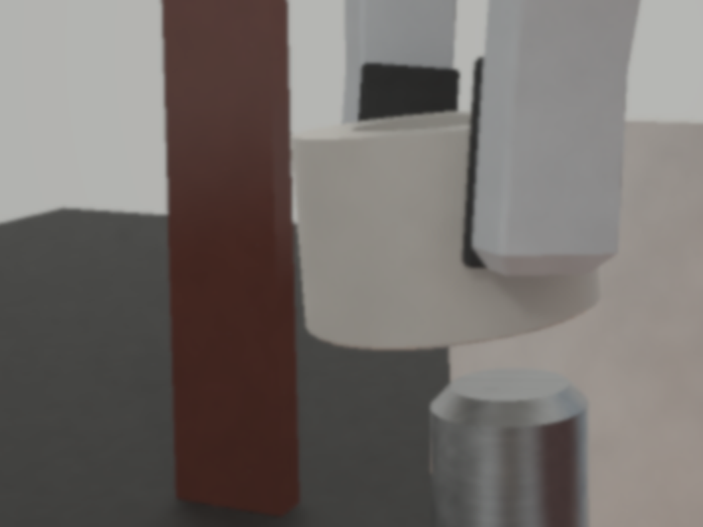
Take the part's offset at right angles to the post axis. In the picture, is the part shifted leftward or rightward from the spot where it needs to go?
It's shifted leftward.
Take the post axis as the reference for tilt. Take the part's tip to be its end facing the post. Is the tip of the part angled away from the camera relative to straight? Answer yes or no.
yes
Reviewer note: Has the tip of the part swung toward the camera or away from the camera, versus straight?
The tip has swung 2° away from the camera.
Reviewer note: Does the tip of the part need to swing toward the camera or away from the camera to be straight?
The tip needs to swing 2° toward the camera.
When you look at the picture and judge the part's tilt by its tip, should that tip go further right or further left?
The tip should go further left.
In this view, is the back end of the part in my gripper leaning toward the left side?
Yes
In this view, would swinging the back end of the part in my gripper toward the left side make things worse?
Yes
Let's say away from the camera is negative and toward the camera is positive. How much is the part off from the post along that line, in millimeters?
+2 mm
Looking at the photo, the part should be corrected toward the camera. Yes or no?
No
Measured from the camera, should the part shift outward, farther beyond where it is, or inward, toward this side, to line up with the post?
Outward
